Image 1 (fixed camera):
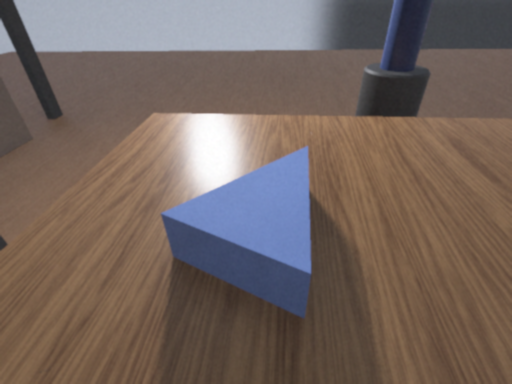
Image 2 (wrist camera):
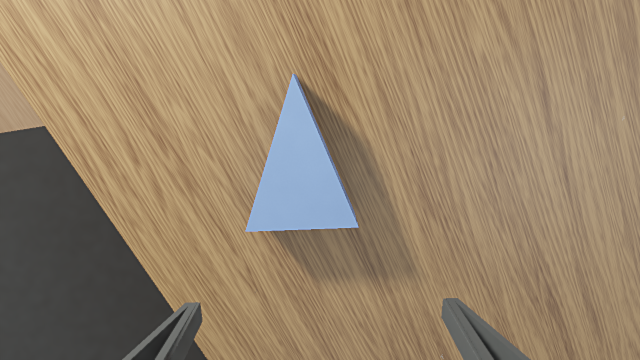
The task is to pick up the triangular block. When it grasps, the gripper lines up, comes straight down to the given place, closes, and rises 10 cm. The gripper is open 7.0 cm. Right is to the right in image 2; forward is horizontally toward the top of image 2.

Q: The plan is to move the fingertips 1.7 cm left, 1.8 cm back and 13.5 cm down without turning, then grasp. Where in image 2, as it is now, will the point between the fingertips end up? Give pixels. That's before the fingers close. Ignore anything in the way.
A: (294, 206)

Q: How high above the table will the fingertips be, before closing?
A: 1.8 cm

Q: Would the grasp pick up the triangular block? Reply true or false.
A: false

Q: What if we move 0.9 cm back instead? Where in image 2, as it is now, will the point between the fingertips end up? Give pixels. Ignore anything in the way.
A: (321, 336)

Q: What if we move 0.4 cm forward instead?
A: (321, 298)
